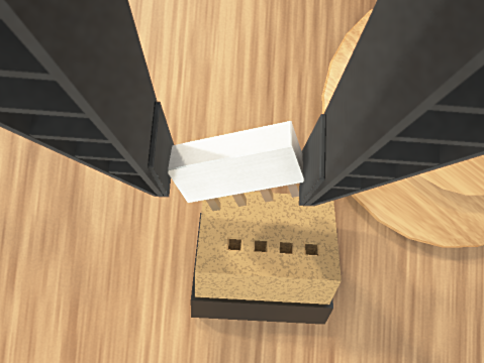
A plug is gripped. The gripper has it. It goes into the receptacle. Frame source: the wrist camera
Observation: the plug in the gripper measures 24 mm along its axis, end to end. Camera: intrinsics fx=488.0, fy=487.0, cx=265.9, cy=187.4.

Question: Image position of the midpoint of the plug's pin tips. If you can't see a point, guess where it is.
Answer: x=255, y=200
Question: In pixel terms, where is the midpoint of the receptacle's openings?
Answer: x=273, y=246
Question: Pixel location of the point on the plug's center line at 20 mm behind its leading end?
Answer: x=232, y=154
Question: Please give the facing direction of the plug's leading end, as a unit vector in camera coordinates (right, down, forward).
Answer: [0.28, 0.61, 0.74]
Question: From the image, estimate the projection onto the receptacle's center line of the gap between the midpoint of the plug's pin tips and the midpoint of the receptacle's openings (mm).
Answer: 16.5 mm
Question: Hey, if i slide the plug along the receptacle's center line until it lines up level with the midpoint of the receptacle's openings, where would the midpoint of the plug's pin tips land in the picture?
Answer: x=250, y=231
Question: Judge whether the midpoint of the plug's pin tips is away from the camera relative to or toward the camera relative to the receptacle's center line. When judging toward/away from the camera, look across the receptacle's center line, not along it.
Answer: Away
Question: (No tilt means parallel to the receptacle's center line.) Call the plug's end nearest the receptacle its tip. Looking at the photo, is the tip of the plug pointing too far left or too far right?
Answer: It's pointing too far right.
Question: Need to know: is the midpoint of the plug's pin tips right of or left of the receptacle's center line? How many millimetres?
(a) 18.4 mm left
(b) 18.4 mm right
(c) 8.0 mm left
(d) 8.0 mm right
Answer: c
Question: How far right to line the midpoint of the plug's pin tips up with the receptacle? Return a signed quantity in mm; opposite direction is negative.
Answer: 8.0
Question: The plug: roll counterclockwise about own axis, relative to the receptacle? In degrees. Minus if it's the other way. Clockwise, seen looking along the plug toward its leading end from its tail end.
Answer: 0
